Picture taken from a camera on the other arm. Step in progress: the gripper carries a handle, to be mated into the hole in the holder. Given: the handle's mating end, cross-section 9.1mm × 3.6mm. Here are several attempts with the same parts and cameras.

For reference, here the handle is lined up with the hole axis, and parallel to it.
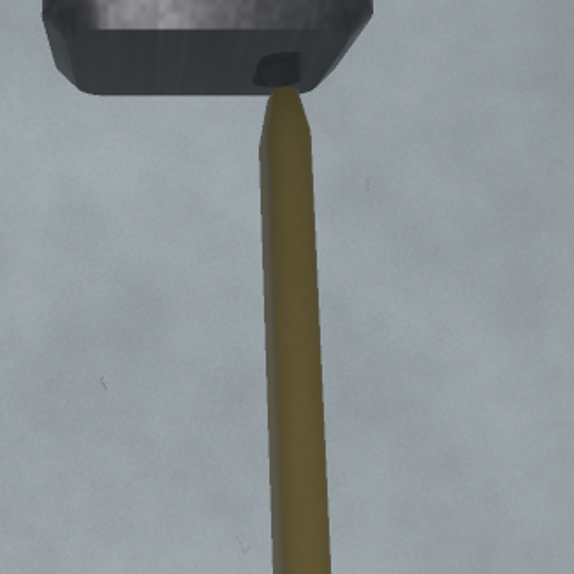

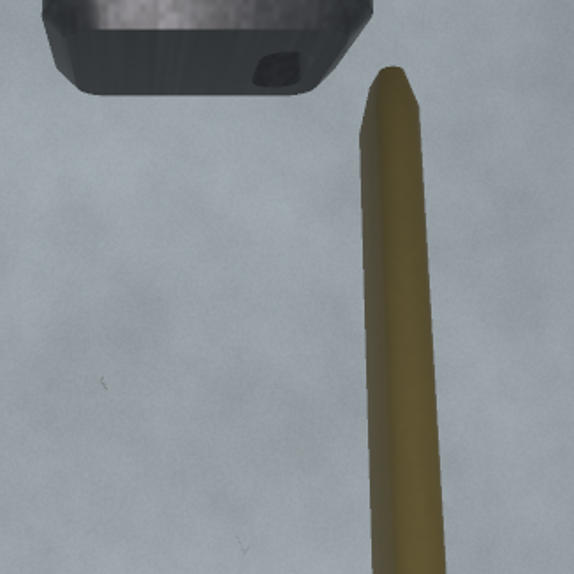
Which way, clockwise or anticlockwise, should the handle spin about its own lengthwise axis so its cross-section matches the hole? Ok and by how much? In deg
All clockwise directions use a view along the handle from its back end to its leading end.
0°

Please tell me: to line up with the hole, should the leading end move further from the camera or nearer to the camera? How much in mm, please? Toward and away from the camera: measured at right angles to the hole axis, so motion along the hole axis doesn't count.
Nearer, 2.5 mm

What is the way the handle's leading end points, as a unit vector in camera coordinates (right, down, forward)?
[0.06, -0.93, 0.37]

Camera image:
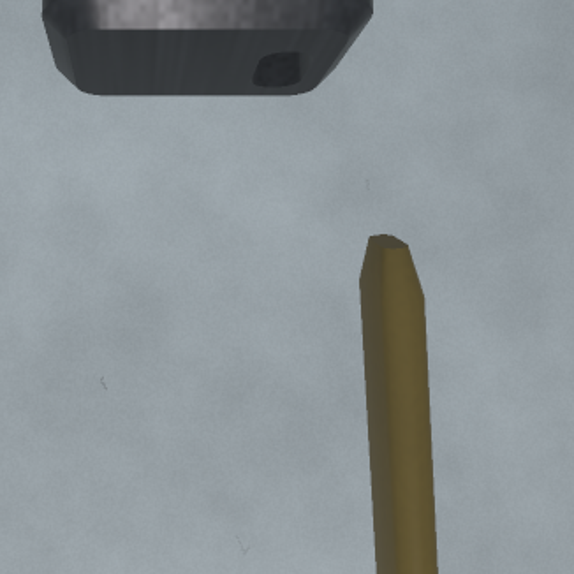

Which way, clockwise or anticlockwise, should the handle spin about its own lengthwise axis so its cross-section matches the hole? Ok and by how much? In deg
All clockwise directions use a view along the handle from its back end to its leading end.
Anticlockwise, 1°

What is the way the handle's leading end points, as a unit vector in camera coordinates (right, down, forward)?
[-0.09, -0.99, -0.12]
